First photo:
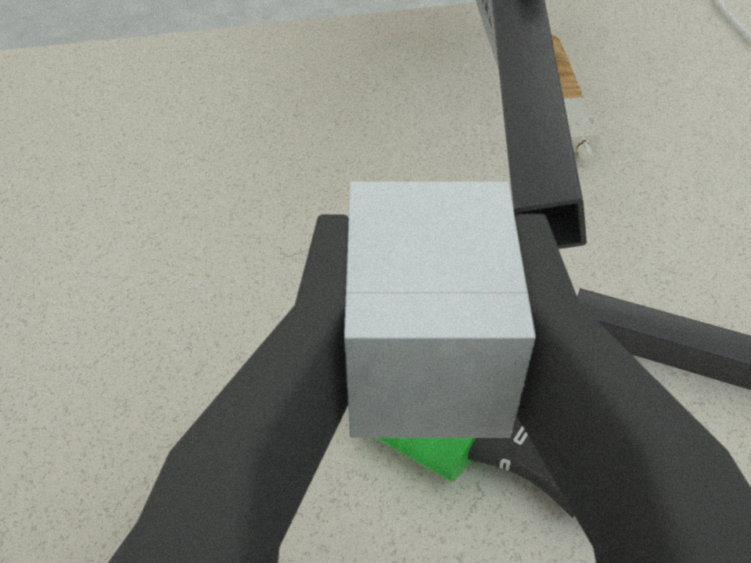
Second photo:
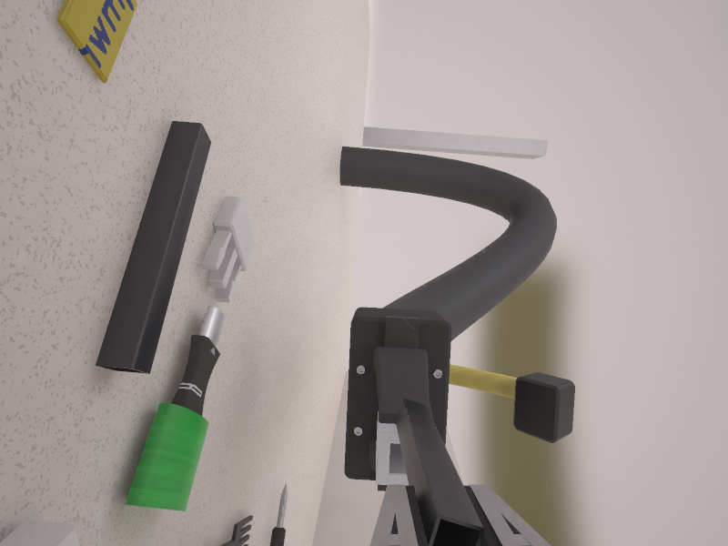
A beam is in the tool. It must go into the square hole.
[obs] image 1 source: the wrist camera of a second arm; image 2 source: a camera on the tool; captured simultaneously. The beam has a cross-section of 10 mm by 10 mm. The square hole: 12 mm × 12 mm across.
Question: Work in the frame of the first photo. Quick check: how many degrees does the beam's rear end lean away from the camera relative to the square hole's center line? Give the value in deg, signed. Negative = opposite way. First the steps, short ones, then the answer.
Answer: Tip at (550, 227)
50 mm back along its center line: (523, 41)
If it were straight, that would be at (511, 48)
The difference has a component of 4.8 px nearer to the camera
At about 4.64 px/mm, that's 4.8 / 4.64 = 1.0 mm
Its rear end leans asin(1.0 / 50) = 1° that way, so its tip points further from the camera
Answer: -1
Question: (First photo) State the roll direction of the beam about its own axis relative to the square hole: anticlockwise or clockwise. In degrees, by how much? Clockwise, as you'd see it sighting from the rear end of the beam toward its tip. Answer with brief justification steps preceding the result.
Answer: Across its tip, its midline runs from (517, 232) to (585, 222)
Matched to the square hole, that would run from (517, 226) to (584, 228)
So it's rolled about 15° clockwise
Answer: 15° clockwise
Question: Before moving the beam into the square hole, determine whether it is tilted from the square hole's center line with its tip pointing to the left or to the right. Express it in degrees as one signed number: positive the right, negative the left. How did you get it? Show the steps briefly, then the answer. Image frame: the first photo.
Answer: Tip at (550, 227)
50 mm back along its center line: (523, 41)
If it were straight, that would be at (511, 48)
The difference has a component of 12.4 px to the right
At about 5.35 px/mm, that's 12.4 / 5.35 = 2.3 mm
Its rear end leans asin(2.3 / 50) = 3° that way, so its tip points to the left
Answer: -3
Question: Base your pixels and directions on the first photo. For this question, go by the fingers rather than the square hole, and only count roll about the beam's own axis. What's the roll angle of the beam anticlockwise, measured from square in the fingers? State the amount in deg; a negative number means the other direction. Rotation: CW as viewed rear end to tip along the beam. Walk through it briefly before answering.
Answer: Across its tip, its midline runs from (517, 232) to (585, 222)
Square in the fingers, that would run from (517, 225) to (584, 229)
So it's rolled about 17° clockwise
Answer: -17
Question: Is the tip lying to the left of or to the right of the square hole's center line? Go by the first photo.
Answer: right
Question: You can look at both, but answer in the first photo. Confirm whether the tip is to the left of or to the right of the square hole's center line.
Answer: right
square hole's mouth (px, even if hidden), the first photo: (425, 236)
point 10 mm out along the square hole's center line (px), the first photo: (422, 192)
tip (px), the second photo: (410, 413)
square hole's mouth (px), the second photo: (404, 459)
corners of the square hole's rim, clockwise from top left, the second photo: (390, 443), (420, 445), (419, 475), (388, 473)
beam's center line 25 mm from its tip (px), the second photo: (419, 439)
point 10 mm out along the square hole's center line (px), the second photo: (406, 472)
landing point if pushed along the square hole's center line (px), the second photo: (410, 413)
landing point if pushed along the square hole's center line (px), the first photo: (551, 229)
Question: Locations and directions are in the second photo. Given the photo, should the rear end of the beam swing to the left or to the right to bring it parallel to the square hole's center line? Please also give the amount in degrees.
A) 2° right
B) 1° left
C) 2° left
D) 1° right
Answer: C
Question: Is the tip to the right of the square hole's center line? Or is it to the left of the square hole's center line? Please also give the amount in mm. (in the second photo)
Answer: 5.3 mm right
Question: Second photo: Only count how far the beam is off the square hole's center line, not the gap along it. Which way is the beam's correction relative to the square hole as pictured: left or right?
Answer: Left
